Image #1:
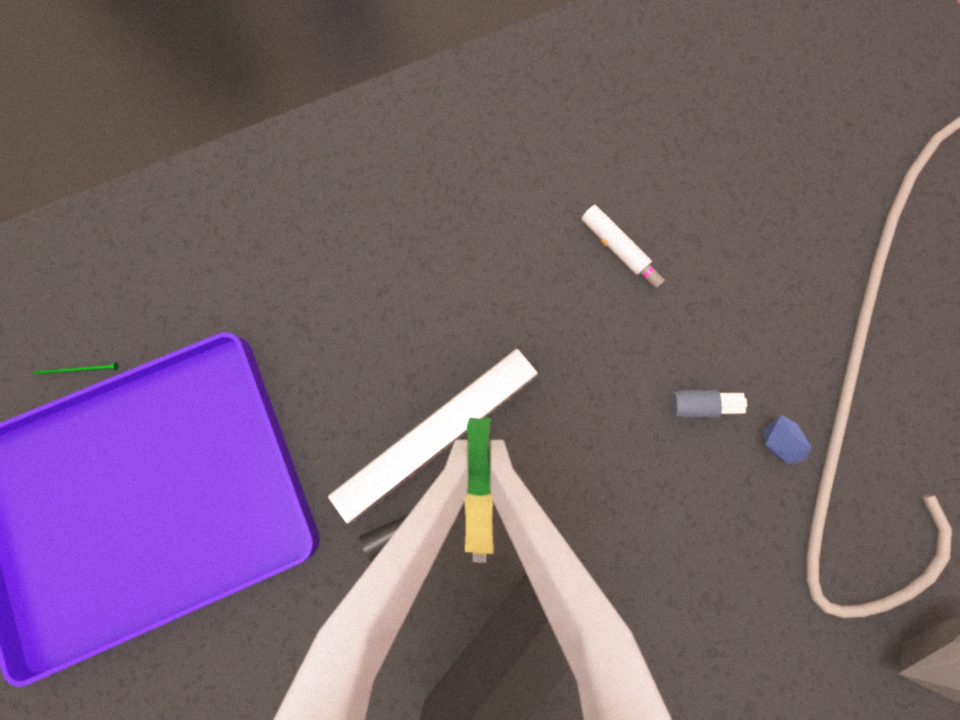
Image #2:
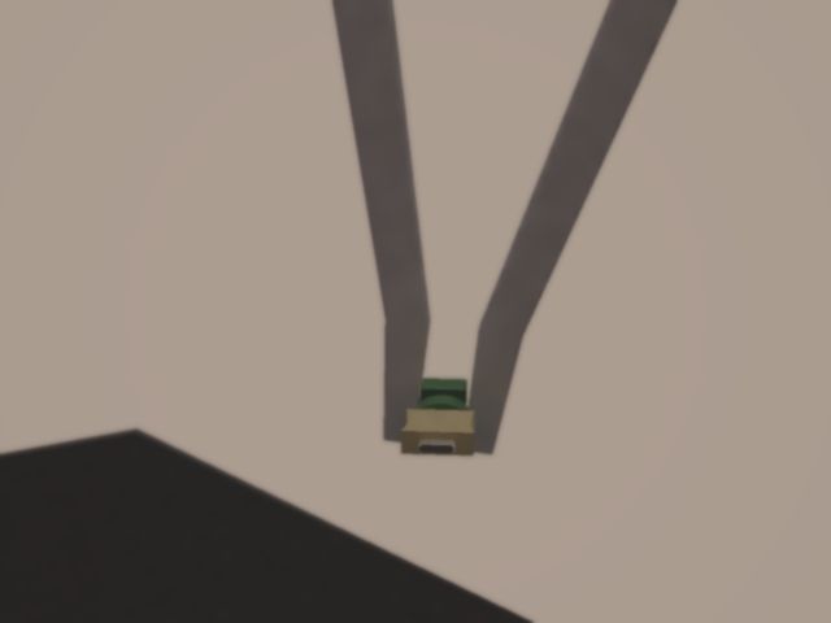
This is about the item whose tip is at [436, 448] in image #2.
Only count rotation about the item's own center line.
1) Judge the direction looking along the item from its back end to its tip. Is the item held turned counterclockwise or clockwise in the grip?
clockwise

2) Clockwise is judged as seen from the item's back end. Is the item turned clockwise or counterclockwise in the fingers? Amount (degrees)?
clockwise, 6 degrees

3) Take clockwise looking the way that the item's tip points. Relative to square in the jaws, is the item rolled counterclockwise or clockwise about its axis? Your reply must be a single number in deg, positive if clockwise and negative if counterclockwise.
6
